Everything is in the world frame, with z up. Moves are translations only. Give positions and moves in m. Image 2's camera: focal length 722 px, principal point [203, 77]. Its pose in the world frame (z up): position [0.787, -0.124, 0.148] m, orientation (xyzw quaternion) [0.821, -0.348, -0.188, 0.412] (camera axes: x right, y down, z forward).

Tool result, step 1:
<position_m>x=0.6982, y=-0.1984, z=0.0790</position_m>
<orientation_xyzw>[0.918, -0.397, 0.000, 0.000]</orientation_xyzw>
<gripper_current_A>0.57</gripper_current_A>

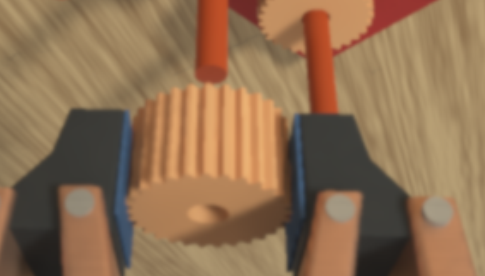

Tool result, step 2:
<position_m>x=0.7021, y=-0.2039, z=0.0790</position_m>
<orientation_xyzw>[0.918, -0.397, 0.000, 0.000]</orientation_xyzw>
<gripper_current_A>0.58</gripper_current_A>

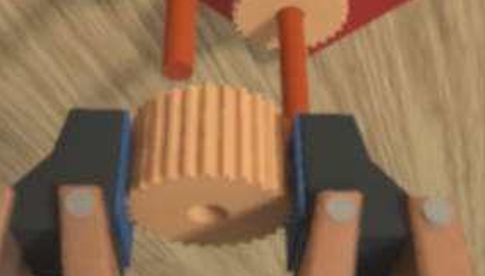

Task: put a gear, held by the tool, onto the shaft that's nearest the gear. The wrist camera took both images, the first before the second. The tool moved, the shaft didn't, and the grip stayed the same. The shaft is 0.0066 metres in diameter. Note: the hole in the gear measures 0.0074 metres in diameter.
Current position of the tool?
x=0.7021, y=-0.2039, z=0.0790

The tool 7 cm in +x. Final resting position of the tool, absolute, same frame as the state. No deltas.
x=0.7721, y=-0.2039, z=0.0790
